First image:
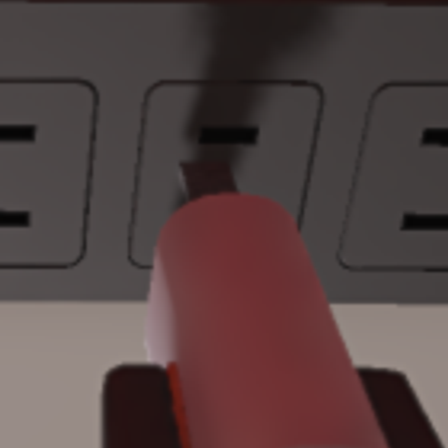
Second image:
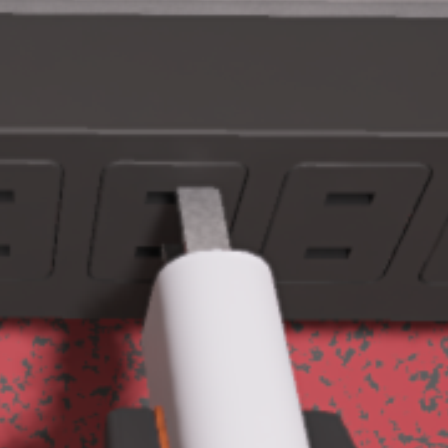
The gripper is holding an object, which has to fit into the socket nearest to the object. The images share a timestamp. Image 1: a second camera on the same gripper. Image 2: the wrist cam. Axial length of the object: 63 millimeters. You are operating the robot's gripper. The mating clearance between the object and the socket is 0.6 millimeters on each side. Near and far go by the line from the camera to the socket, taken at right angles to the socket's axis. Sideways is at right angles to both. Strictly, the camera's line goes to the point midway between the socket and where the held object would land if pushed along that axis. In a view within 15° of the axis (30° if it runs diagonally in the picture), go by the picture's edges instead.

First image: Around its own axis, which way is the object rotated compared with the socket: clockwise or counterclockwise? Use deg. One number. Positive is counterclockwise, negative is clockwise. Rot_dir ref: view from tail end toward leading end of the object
-1

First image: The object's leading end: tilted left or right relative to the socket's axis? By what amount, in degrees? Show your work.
Leading end at (195,208)
30 mm back along its center line: (237,346)
If it were straight, that would be at (237,346)
The difference has a component of 0.0 px right
At about 9.08 px/mm, that's 0.0 / 9.08 = 0.0 mm
Its tail end leans asin(0.0 / 30) = 0° that way
So: 0°

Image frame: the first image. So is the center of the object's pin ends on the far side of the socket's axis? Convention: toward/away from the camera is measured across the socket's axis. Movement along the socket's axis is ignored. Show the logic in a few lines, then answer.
The first image: leading end at (195,208), socket at (222,178)
The second image: leading end at (189,218), socket at (163,225)
Let g be the gap along the axis, d the offset away from the first image's camera, and s the offset to the right in the first image
s ≈ -4.4 mm
In the first image it looks 2.4 mm out along the axis: 0.53 g + 0.85 d + 0.02 s = 2.4
In the second image it looks -0.4 mm out along the axis: 0.74 g - 0.67 d + 0.09 s = -0.4
Solving: g = 1.7 mm, d = 1.9 mm
So: Yes

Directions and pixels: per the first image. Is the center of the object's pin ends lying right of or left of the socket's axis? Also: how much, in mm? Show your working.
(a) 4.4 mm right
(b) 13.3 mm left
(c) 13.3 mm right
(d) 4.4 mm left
Leading end at (195,208), socket at (222,178)
Gap along the axis ≈ 1.7 mm
Pushed straight in, it lands at (193,201)
Its miss has a component of 34.8 px left
Scale that way ≈ 7.87 px/mm
Offset = 34.8 / 7.87 = 4.4 mm
So: d

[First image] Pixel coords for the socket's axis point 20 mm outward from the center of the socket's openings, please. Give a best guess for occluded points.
(252,264)

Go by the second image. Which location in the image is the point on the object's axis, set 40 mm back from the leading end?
(224,432)

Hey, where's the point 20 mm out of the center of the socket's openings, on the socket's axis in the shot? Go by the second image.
(177,323)

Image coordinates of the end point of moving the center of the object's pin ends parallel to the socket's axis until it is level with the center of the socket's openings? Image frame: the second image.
(188,211)
